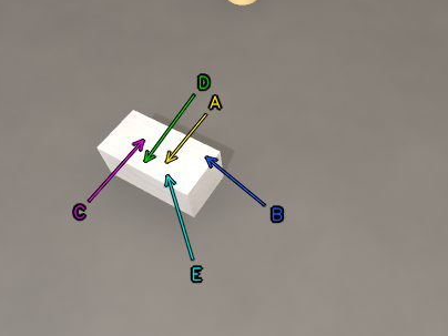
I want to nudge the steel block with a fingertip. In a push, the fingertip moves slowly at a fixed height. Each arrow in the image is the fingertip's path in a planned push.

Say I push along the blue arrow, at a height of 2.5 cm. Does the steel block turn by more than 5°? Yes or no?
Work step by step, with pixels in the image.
The push goes from (264, 205) to (206, 157).
In the image, it goes mostly left.
The center of mass is at (163, 162). Projected to the push's height, it's at (160, 154).
The push's line passes above the center of mass.
Pushing left, above the center of mass, turns it counterclockwise.
Answer: Yes
